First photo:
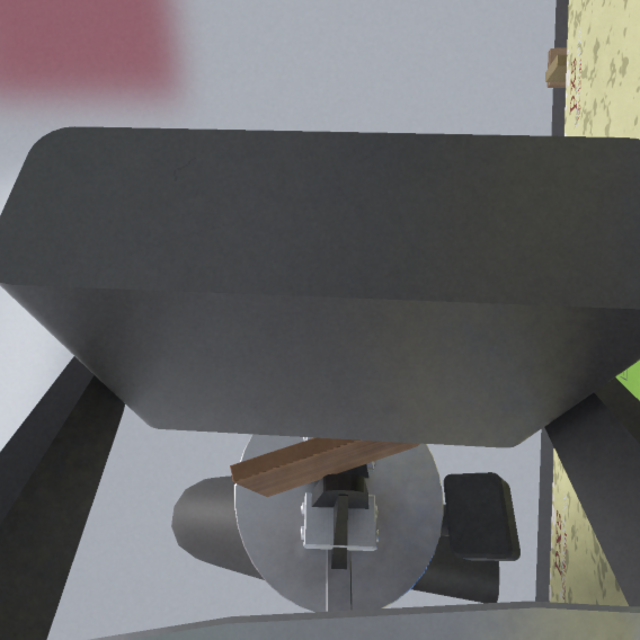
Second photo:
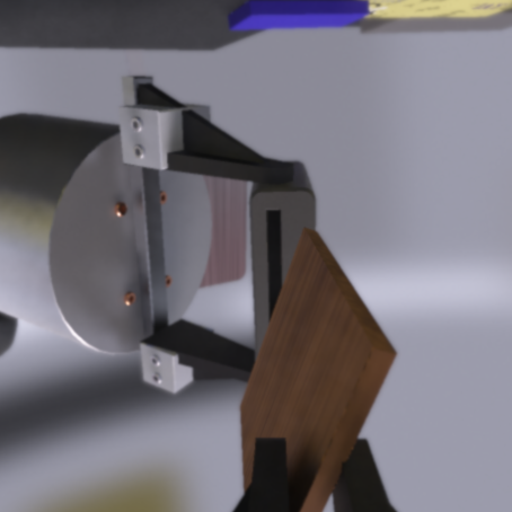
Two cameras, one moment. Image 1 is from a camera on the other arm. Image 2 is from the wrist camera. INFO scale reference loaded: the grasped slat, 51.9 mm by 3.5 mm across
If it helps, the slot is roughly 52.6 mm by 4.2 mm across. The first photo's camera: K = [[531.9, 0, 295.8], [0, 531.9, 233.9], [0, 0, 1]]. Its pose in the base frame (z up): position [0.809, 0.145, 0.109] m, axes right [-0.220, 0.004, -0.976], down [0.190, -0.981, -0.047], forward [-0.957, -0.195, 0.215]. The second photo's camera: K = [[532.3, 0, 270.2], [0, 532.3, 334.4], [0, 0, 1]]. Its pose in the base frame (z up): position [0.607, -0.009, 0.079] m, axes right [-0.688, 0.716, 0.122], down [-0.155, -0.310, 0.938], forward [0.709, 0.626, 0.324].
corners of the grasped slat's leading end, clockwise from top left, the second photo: (303, 226), (317, 231), (251, 408), (239, 405)
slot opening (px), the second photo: (275, 294)
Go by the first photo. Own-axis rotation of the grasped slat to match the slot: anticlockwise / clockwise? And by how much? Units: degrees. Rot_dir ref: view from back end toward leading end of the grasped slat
anticlockwise, 20°
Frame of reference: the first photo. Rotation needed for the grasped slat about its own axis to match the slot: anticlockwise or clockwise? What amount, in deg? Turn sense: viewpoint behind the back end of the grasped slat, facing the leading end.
anticlockwise, 20°
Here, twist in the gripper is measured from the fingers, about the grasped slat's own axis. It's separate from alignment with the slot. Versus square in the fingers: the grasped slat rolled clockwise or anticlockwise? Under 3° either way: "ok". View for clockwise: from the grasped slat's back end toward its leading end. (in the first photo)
clockwise
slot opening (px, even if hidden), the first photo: (333, 398)
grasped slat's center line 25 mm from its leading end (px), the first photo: (343, 450)
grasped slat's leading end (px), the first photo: (345, 436)
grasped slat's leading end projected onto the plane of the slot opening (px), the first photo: (352, 398)
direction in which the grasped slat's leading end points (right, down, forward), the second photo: [-0.08, -0.41, 0.91]
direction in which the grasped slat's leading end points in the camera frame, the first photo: [-0.06, -0.48, -0.87]
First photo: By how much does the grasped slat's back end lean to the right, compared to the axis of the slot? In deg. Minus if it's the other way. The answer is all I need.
1
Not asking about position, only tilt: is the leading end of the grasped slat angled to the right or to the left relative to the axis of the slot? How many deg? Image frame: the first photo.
left, 1°
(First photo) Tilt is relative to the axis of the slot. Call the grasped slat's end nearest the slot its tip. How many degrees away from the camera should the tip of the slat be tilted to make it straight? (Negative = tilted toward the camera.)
5°
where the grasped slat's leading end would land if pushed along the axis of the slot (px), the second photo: (275, 284)
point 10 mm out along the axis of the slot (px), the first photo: (331, 413)
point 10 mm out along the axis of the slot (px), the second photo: (275, 307)
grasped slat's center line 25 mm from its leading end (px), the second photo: (285, 370)
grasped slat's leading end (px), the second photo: (275, 324)
